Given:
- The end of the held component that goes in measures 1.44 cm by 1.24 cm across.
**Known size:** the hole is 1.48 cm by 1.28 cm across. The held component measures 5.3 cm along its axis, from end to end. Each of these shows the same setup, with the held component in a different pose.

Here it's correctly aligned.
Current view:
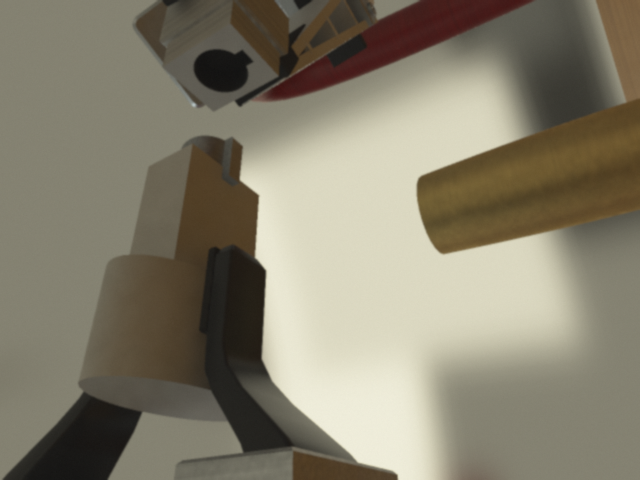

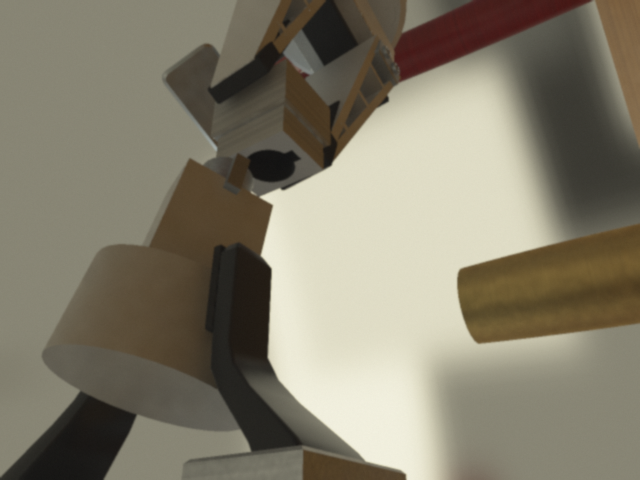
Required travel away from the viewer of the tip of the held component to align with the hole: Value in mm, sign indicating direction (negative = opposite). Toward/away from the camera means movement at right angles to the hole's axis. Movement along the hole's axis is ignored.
10.4

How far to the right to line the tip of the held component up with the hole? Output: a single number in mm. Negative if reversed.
10.0

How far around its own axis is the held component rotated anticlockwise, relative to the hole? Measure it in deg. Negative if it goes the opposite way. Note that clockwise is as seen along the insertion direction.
22.5

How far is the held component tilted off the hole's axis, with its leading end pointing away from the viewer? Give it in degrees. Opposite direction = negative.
11.4

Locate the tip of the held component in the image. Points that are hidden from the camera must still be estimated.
(227, 177)

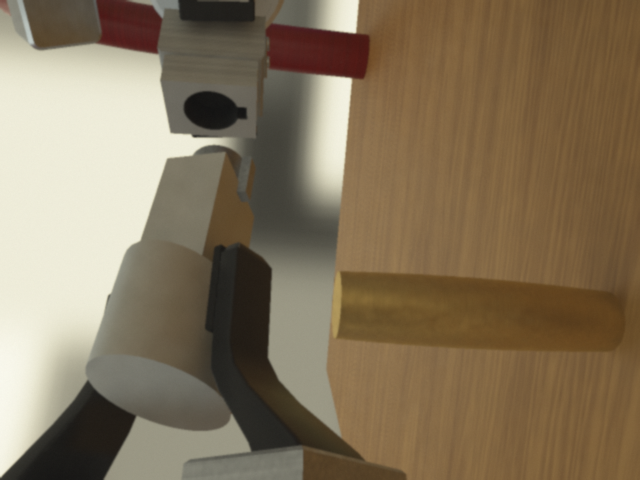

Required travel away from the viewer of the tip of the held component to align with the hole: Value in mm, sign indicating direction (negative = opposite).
2.7

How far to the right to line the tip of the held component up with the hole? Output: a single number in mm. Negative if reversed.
-2.9

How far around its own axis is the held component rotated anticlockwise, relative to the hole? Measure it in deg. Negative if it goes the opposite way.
17.2

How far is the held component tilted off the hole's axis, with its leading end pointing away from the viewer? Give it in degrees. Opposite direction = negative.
6.1

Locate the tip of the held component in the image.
(219, 164)
